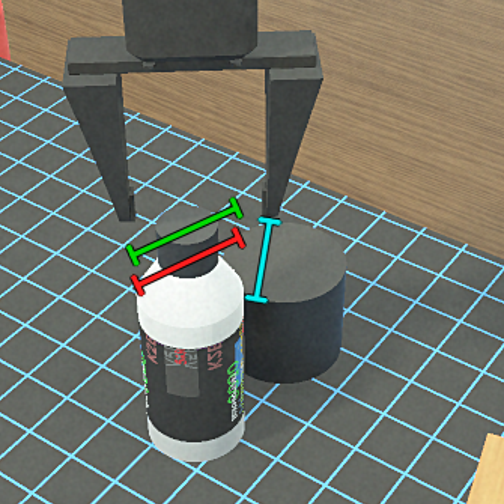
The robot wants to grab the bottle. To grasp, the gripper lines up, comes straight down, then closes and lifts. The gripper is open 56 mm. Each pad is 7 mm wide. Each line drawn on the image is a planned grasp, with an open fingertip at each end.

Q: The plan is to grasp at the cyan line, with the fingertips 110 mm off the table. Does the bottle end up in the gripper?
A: No
